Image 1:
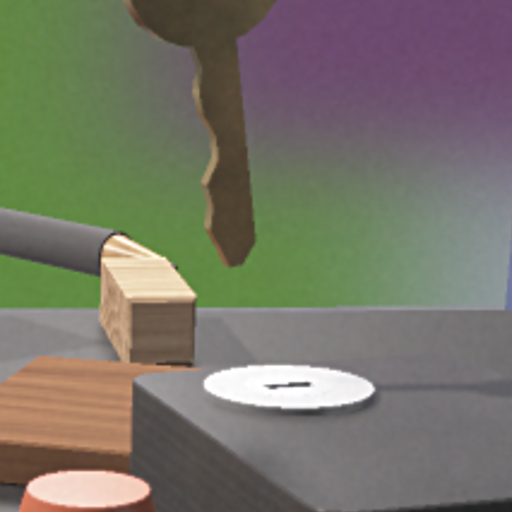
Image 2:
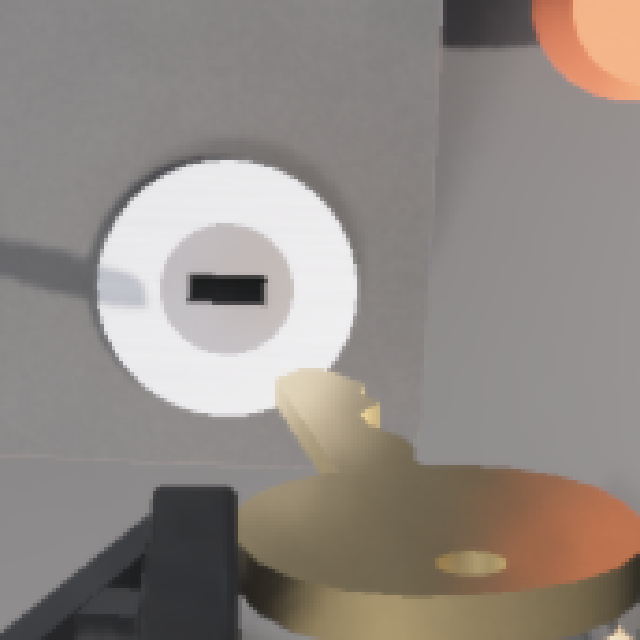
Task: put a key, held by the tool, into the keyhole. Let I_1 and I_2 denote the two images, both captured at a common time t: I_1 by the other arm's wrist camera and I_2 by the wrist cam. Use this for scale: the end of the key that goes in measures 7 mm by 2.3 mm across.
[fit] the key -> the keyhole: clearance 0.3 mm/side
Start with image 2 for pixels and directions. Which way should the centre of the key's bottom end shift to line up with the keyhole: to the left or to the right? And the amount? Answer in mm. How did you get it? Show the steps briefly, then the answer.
Tip at (309, 381), keyhole at (226, 289)
Gap along the axis ≈ 17.8 mm
Pushed straight in, it lands at (306, 338)
Its miss has a component of 79.2 px to the right
Scale that way ≈ 10.28 px/mm
Offset = 79.2 / 10.28 = 7.7 mm
Answer: Left, 7.7 mm

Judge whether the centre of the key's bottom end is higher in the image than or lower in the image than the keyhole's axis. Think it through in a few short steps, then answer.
Tip at (309, 381), keyhole at (226, 289)
Gap along the axis ≈ 17.8 mm
Pushed straight in, it lands at (306, 338)
Its miss has a component of 49.1 px toward the bottom of the picture
Scale that way ≈ 10.06 px/mm
Offset = 49.1 / 10.06 = 4.9 mm
Answer: Lower

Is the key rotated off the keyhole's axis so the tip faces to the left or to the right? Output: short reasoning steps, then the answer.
Tip at (309, 381)
50 mm back along its center line: (461, 578)
If it were straight, that would be at (327, 584)
The difference has a component of 134.9 px to the right
At about 17.41 px/mm, that's 134.9 / 17.41 = 7.7 mm
Its back end leans asin(7.7 / 50) = 9° that way, so its tip points to the left
Answer: Left

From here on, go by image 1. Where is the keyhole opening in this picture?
(288, 385)

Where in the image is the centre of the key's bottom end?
(233, 265)

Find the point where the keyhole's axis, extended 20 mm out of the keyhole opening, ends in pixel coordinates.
(295, 253)

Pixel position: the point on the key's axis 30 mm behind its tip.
(212, 60)

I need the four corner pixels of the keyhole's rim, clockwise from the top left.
(260, 385), (308, 381), (316, 386), (268, 389)

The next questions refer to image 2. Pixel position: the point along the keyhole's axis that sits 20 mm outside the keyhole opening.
(219, 331)

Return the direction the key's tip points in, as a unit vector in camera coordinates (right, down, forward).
[-0.17, -0.07, 0.98]

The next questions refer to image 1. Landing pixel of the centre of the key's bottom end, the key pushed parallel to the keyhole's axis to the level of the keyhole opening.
(228, 382)

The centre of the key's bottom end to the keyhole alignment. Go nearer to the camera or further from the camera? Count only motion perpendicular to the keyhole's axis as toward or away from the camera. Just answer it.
Nearer

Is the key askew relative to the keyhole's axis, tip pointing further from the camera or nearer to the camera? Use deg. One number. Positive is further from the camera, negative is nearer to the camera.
4

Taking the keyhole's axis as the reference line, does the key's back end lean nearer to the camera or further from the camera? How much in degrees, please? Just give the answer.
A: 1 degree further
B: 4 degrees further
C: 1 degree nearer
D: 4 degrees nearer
D
